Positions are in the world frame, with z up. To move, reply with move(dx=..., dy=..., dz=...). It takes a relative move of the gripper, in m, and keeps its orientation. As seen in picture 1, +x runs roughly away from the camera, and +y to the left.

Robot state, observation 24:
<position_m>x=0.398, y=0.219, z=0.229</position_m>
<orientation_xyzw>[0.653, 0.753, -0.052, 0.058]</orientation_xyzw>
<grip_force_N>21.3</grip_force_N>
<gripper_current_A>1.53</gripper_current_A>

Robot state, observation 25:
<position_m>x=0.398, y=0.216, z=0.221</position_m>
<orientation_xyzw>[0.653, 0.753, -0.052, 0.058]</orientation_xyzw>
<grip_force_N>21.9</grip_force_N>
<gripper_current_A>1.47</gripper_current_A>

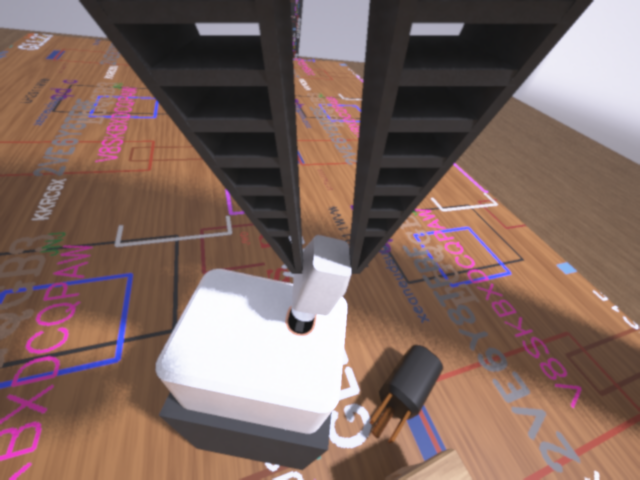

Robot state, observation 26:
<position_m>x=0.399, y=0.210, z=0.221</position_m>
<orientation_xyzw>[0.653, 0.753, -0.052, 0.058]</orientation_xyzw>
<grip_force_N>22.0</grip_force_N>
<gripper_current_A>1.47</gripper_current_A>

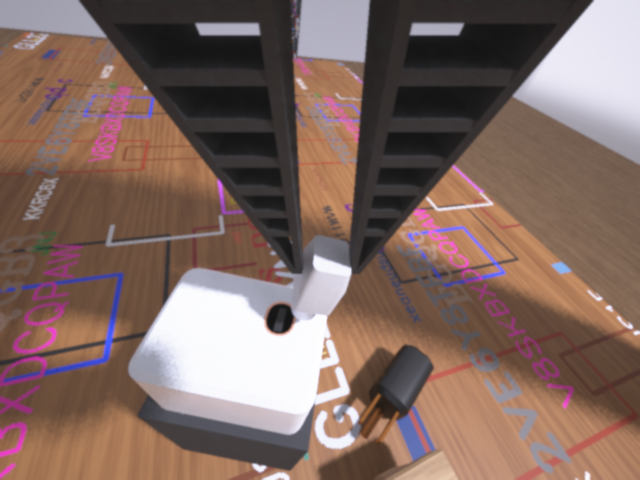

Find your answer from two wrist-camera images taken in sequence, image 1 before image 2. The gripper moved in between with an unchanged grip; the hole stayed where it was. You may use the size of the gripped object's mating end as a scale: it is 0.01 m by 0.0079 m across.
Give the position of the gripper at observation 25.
x=0.398, y=0.216, z=0.221

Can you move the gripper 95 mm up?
move(dx=0.000, dy=0.000, dz=0.095)
